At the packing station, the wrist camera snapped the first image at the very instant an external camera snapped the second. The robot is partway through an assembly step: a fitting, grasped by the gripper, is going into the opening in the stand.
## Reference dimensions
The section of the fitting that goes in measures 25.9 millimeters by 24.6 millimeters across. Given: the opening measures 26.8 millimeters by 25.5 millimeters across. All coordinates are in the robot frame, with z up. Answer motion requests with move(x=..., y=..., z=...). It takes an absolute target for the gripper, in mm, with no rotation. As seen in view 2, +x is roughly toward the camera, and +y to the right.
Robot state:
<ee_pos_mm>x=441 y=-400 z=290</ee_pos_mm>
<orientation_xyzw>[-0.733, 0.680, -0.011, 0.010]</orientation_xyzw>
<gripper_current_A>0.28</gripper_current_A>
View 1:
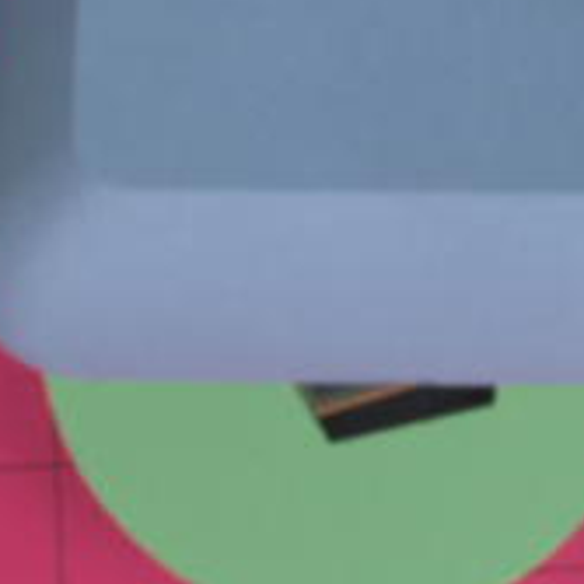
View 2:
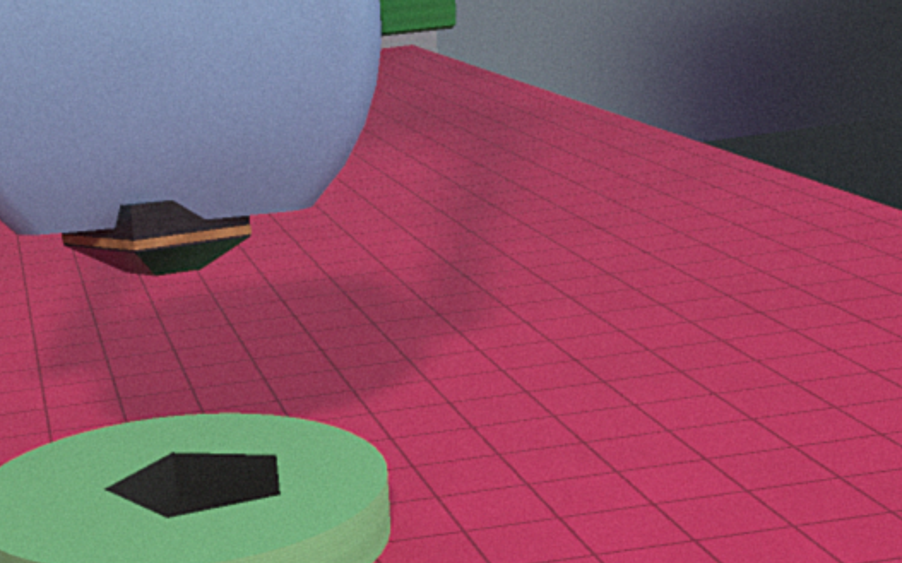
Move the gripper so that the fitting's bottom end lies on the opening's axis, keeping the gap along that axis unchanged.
move(x=437, y=-399, z=290)

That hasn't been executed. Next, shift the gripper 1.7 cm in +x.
move(x=458, y=-400, z=290)
